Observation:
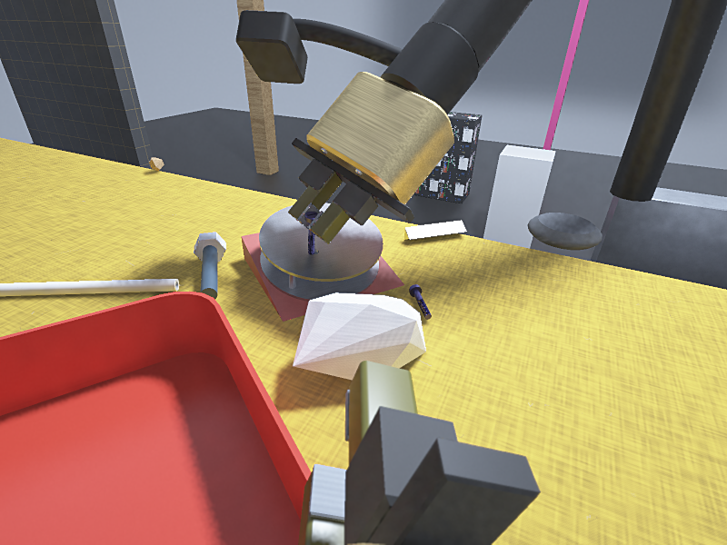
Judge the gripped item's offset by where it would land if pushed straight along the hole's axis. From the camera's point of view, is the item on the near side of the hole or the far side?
The near side.

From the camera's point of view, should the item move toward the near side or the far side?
Toward the far side.

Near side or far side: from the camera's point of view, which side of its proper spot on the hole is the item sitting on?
Near side

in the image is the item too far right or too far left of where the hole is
too far left

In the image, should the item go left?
No

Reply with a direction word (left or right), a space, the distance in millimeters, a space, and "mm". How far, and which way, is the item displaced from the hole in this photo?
left 2.2 mm
